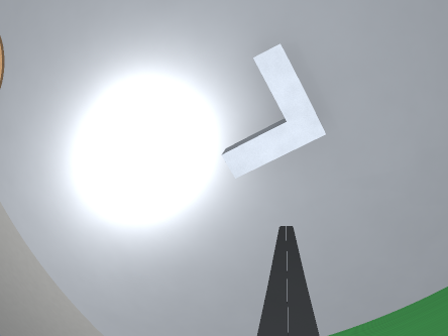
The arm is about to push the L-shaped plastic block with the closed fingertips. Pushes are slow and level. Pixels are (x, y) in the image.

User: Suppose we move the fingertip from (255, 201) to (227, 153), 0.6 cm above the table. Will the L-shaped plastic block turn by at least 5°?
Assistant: Yes
